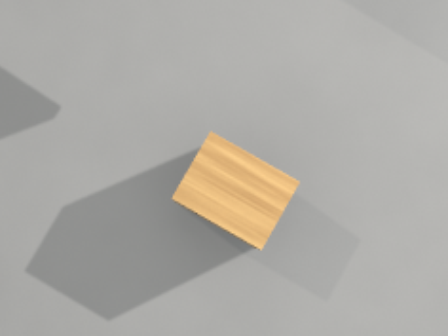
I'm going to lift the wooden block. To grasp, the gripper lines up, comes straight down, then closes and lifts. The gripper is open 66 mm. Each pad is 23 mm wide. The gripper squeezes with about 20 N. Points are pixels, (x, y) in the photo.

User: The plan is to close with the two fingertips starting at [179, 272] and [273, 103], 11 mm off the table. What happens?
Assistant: It's held firmly, and lifts cleanly.
